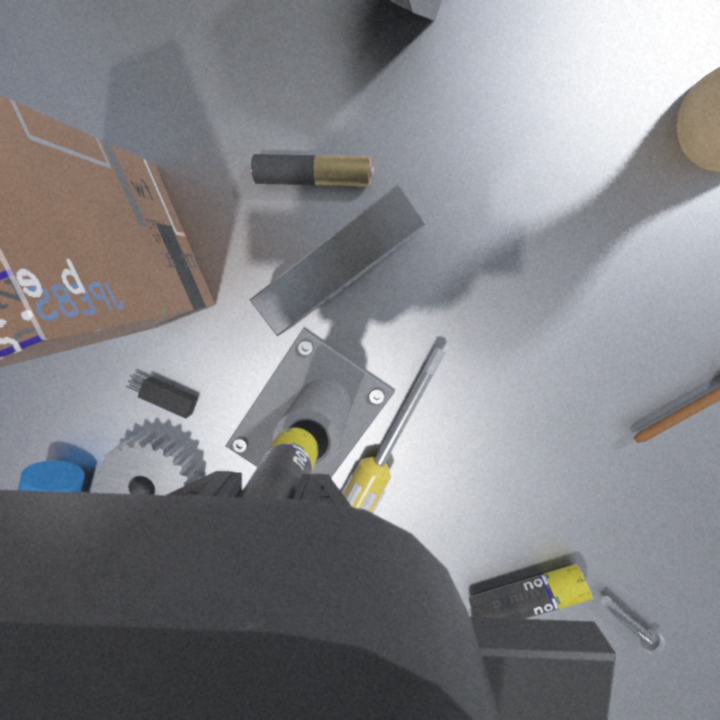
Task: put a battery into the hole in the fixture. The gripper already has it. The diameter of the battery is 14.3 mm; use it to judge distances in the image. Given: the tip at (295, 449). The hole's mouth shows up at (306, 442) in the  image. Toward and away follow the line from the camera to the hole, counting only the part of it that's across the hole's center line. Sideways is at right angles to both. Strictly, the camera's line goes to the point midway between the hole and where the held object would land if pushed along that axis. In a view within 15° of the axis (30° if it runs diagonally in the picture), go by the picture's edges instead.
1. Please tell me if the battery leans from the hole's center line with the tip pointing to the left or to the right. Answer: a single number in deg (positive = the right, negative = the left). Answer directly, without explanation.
-1
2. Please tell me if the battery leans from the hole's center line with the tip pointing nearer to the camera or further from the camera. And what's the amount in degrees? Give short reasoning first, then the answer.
If it were straight, the battery would be seen about 26° from end-on
It's seen about 22° from end-on
Its back end leans 26 - 22 = 4° nearer to the camera, so its tip points further from the camera
Answer: 4 degrees further
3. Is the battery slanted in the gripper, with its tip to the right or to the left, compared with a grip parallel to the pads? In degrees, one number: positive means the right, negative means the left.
0
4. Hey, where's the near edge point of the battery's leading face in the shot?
(304, 429)
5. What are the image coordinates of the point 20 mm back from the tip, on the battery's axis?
(283, 475)
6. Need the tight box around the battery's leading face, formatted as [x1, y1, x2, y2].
[272, 427, 317, 471]
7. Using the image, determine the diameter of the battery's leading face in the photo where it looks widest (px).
45
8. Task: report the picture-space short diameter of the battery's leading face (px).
43
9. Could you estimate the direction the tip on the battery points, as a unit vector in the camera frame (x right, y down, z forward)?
[0.02, -0.15, 0.99]
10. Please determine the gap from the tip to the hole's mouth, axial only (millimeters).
8.3
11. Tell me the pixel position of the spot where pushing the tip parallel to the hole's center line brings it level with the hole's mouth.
(300, 439)
